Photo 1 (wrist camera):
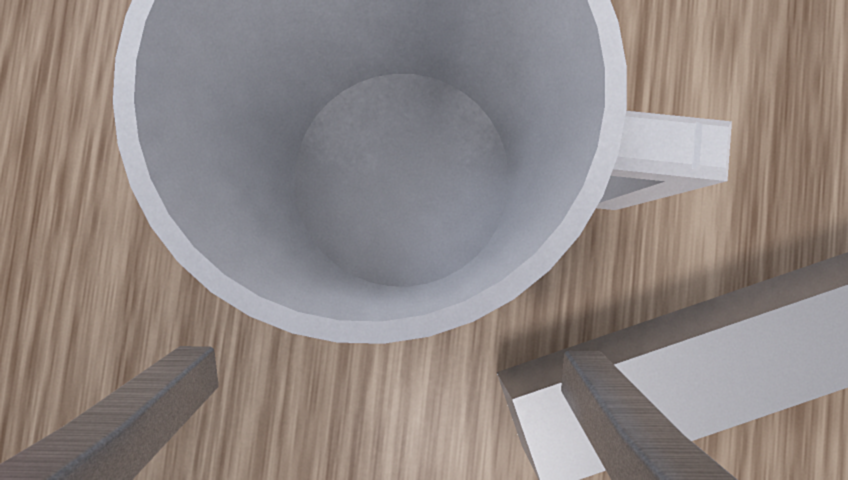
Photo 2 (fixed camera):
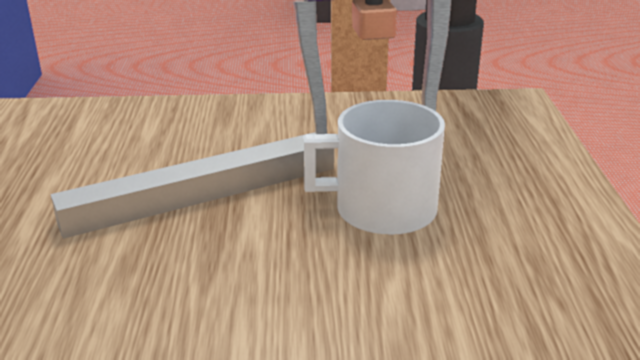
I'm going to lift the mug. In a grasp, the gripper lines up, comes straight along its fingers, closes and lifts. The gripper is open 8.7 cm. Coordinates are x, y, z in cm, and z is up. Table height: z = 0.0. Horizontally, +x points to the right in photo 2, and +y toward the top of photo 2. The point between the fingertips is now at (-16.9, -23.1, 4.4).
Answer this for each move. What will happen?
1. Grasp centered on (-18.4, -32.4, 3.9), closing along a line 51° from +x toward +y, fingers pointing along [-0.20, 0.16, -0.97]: It's held firmly, and lifts cleanly.
